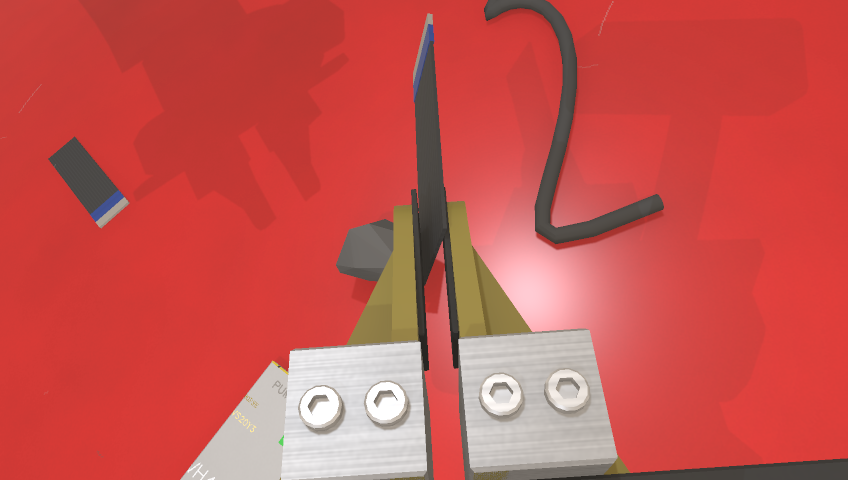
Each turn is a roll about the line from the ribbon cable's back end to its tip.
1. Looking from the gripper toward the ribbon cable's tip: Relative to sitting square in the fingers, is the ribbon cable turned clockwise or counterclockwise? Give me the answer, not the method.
clockwise

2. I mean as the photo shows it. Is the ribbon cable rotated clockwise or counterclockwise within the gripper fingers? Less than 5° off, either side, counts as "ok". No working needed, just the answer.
clockwise

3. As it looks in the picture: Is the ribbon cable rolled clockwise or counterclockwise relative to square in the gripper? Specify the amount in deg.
clockwise, 15°
